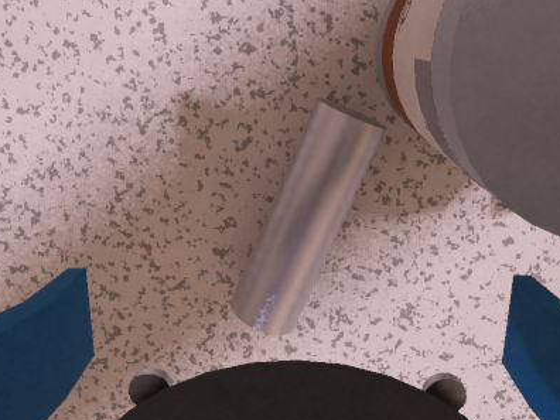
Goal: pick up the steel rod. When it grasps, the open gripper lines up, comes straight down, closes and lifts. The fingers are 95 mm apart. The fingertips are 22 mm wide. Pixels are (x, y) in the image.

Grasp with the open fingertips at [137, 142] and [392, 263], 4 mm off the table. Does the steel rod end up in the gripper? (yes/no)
yes
